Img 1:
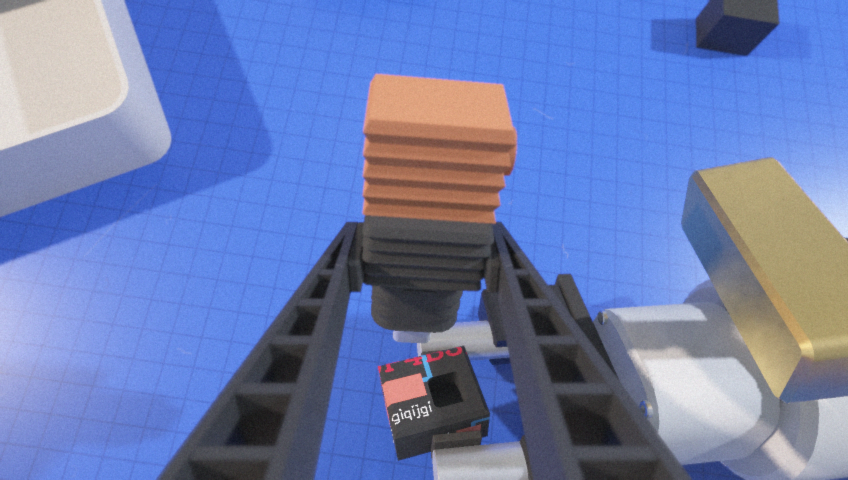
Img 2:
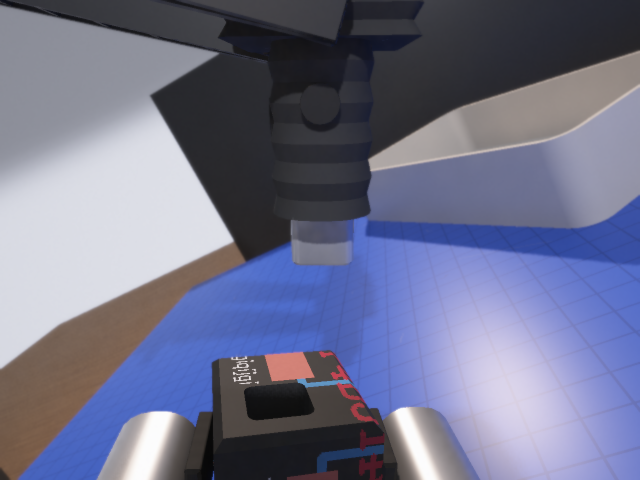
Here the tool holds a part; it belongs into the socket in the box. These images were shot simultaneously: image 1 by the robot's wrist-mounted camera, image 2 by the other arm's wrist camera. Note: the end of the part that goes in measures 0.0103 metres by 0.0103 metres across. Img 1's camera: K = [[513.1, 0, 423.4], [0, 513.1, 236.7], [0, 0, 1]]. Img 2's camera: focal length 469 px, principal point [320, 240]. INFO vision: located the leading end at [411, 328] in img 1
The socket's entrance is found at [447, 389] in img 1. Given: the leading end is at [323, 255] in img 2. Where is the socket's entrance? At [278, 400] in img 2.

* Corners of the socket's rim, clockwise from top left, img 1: [426, 378], [458, 370], [469, 400], [435, 408]
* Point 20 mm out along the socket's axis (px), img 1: [447, 351]
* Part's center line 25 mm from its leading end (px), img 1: [419, 270]
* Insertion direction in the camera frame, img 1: [0.03, 0.73, 0.69]
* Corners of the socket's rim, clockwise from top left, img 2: [243, 387], [303, 381], [316, 414], [248, 421]
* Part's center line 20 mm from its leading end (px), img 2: [322, 139]
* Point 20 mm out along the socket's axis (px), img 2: [279, 281]
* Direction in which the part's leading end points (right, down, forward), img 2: [0.01, 0.95, 0.31]
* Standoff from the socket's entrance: 22.2 mm
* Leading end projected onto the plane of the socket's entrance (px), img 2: [319, 373]
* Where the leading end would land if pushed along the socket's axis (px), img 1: [415, 370]

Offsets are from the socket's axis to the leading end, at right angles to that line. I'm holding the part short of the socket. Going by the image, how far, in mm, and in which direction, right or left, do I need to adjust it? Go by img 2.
7.2 mm, left

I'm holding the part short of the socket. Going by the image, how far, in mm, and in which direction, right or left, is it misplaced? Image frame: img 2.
7.2 mm, right

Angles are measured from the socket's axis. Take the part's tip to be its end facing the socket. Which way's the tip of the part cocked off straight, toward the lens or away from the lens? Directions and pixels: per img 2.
Away

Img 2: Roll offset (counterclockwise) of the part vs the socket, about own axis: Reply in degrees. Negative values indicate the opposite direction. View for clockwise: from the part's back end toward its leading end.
-14.6

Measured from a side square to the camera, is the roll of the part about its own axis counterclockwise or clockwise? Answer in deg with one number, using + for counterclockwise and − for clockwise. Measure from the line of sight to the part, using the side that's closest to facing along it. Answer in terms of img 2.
-1.1

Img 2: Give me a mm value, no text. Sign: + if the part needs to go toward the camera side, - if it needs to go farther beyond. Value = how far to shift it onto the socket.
9.4

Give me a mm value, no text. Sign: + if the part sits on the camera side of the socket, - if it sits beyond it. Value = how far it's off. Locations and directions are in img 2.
-9.4

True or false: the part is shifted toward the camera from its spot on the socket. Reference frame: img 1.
False

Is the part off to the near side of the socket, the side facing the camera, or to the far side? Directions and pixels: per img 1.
far
